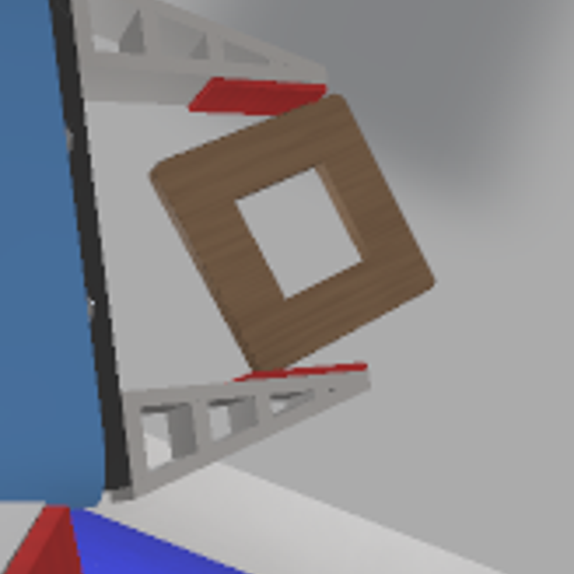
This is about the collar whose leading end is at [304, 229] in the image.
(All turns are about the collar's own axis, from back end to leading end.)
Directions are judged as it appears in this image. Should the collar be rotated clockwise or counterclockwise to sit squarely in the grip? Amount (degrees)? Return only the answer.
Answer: Clockwise, 22°

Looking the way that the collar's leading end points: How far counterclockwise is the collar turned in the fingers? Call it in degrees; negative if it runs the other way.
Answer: -22

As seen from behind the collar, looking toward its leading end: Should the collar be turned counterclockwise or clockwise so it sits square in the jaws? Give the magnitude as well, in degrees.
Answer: Counterclockwise, 22°
